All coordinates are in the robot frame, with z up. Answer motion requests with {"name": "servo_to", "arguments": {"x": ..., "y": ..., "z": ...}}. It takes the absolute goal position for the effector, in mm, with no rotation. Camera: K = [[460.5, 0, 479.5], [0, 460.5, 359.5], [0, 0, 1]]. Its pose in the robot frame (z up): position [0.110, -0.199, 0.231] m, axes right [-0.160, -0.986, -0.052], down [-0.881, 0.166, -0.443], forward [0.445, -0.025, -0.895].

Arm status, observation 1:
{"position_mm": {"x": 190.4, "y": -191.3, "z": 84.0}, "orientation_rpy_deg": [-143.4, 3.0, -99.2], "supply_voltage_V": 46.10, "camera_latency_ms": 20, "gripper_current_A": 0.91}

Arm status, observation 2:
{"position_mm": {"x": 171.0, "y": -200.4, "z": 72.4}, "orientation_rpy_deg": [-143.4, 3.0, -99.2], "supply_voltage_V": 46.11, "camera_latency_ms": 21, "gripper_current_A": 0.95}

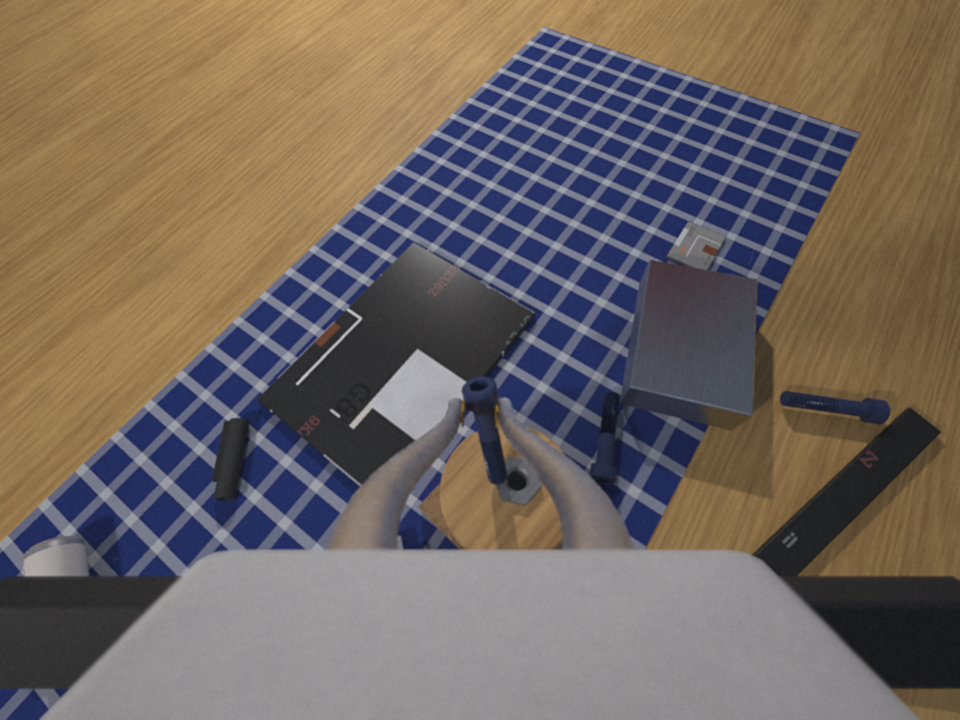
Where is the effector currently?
{"x": 171.0, "y": -200.4, "z": 72.4}

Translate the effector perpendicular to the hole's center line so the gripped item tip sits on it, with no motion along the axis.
{"name": "servo_to", "arguments": {"x": 169.3, "y": -207.9, "z": 72.4}}
